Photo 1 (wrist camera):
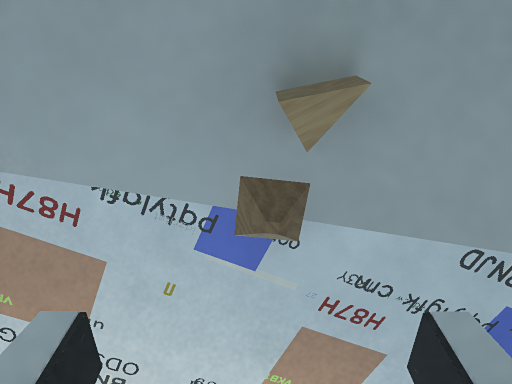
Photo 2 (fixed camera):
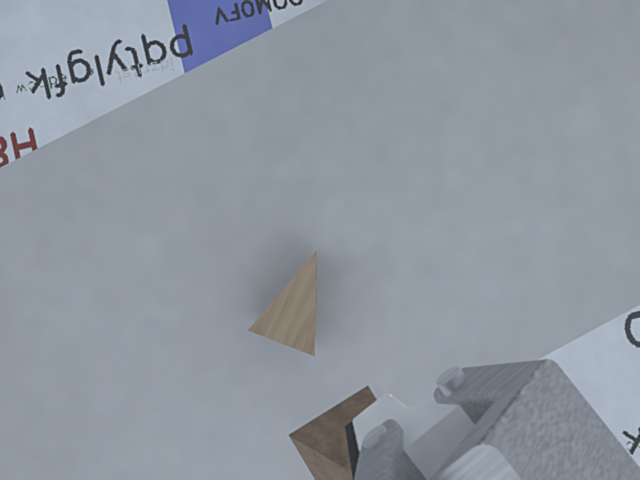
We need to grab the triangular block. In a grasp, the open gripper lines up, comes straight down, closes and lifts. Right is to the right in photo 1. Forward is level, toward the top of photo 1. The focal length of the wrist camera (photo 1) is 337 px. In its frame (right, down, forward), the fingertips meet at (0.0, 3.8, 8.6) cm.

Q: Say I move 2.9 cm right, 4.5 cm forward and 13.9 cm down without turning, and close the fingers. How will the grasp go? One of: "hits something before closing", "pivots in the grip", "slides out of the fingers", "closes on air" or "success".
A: success
